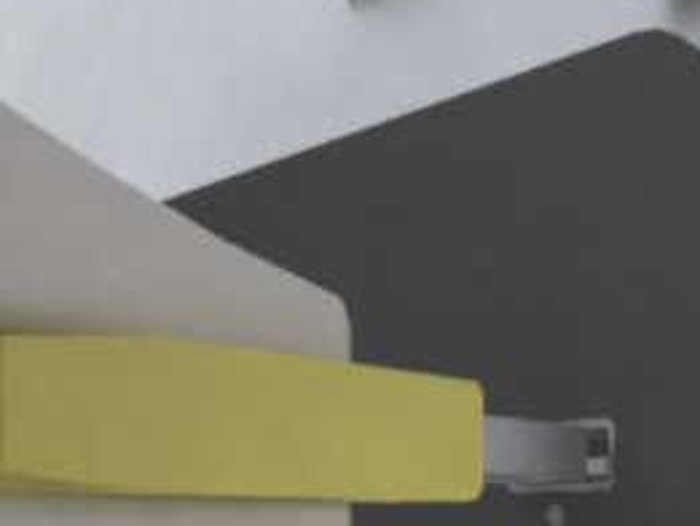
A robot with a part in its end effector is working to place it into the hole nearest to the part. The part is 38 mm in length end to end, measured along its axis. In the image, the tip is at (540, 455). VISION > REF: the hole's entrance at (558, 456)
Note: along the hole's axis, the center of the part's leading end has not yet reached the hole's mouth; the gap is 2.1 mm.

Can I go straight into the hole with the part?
Yes. It's lined up and straight, so slide it straight in.

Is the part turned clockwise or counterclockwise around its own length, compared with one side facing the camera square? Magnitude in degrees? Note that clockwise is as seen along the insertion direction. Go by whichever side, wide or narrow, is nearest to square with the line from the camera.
counterclockwise, 5 deg

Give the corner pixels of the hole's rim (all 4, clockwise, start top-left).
(512, 433), (609, 426), (609, 482), (512, 484)

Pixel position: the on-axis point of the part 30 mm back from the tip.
(135, 424)

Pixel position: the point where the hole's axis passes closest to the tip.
(539, 455)

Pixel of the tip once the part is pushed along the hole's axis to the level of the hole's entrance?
(559, 456)

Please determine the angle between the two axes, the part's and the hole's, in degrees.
0 deg

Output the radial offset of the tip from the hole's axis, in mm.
0.1 mm
